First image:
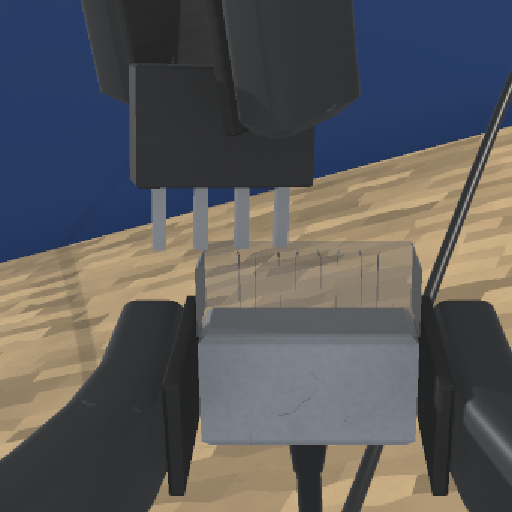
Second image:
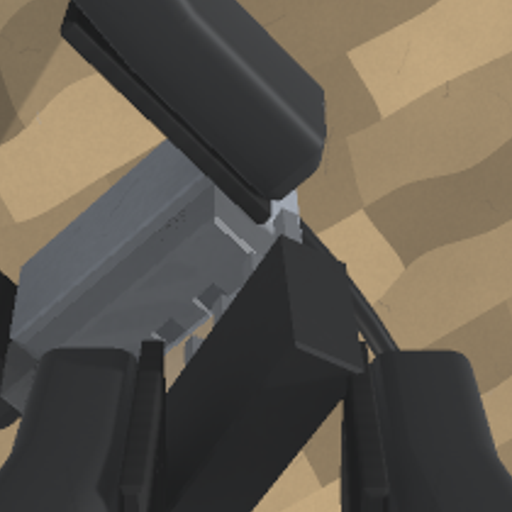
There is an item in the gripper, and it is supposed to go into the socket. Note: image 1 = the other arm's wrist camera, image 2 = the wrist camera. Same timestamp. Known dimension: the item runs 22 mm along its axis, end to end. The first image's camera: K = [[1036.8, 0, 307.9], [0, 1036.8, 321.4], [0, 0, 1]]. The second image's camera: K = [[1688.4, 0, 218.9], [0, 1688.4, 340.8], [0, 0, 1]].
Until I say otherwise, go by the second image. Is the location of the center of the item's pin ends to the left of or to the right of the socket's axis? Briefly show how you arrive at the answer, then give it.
Leading end at (239,282), socket at (151,350)
Gap along the axis ≈ 0.6 mm
Pushed straight in, it lands at (239,278)
Its miss has a component of 88.1 px to the right
Scale that way ≈ 11.43 px/mm
Offset = 88.1 / 11.43 = 7.7 mm
Final answer: Right

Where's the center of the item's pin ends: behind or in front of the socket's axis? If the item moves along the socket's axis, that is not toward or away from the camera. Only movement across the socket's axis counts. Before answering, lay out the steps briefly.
The second image: leading end at (239,282), socket at (151,350)
The first image: leading end at (220,248), socket at (308,252)
Let g be the gap along the axis, d the offset away from the second image's camera, and s the offset to the right in the second image
s ≈ 7.7 mm
In the second image it looks -6.2 mm out along the axis: 0.56 g + 0.83 d - 0.04 s = -6.2
In the first image it looks 0.6 mm out along the axis: 0.96 g + 0.2 d + 0.2 s = 0.6
Solving: g = 0.6 mm, d = -7.5 mm
Final answer: In front

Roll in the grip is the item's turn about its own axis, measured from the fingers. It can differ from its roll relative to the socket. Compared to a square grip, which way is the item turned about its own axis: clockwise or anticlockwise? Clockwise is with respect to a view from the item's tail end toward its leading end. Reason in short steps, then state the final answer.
Across its leading end, its midline runs from (231,278) to (246,285)
Square in the fingers, that would run from (230,282) to (248,281)
So it's rolled about 31° clockwise
Final answer: Clockwise

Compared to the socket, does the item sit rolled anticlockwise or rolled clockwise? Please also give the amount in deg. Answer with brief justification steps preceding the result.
Across its leading end, its midline runs from (231,278) to (246,285)
Matched to the socket, that would run from (233,277) to (245,287)
So it's rolled about 16° anticlockwise
Final answer: 16 degrees anticlockwise

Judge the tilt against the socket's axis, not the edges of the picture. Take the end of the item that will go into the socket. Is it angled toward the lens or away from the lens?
Toward the lens

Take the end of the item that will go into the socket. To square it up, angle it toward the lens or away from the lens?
Away from the lens

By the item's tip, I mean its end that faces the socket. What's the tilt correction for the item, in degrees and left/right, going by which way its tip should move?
2° right

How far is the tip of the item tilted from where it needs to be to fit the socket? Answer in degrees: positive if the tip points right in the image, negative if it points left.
-2°
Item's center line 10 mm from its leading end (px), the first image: (221,166)
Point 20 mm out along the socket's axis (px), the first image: (308,88)
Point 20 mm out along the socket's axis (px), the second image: (145,493)
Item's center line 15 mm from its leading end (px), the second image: (249,395)
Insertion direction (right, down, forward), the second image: [-0.01, -0.56, 0.83]
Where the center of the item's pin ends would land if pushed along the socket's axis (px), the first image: (220,253)
